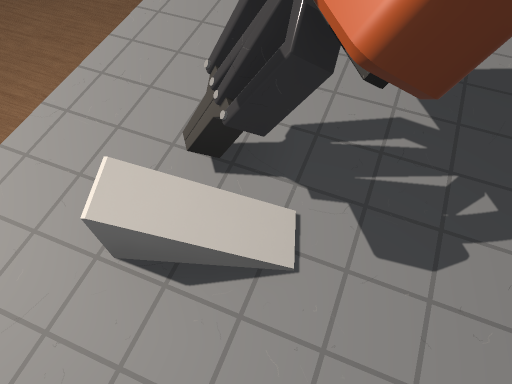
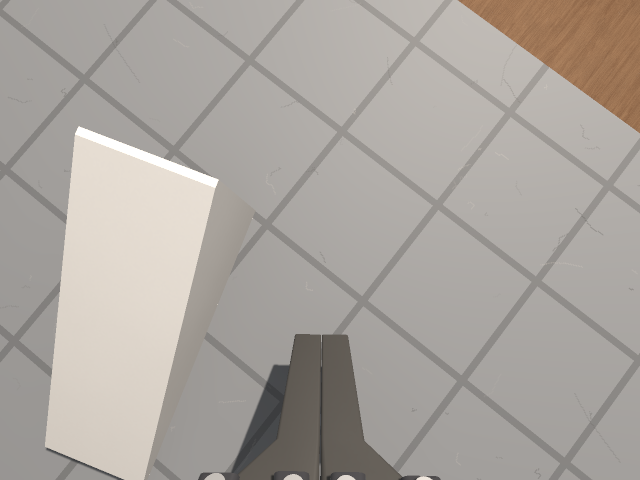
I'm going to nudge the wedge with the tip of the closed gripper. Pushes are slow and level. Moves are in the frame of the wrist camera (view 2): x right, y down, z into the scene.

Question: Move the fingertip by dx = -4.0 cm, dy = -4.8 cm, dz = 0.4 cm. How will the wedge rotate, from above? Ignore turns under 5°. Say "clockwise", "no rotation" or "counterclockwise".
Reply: counterclockwise
